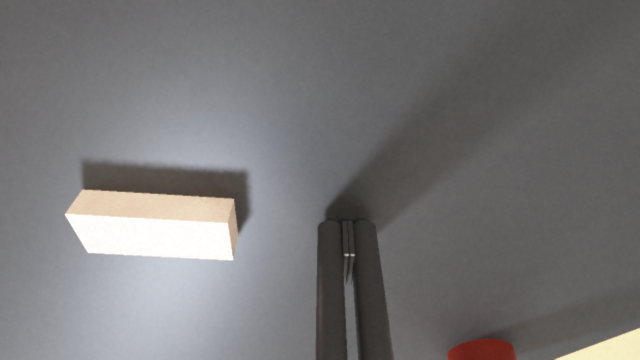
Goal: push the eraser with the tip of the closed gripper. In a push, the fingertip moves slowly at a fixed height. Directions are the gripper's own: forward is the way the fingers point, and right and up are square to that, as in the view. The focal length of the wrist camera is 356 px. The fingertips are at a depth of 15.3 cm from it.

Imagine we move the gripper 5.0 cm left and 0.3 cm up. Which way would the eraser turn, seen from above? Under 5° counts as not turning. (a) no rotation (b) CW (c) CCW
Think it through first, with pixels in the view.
The push goes from (346, 236) to (227, 231).
In the view, it goes mostly left.
The center of mass is at (160, 225).
The push's line passes through the center of mass.
Pushing left, through the center of mass, slides it with almost no turn.
Answer: a

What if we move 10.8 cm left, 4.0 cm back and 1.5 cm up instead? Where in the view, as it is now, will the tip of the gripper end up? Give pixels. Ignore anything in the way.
(18, 306)

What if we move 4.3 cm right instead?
(447, 236)

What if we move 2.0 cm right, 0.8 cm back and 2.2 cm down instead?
(388, 279)

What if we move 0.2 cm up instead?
(346, 233)
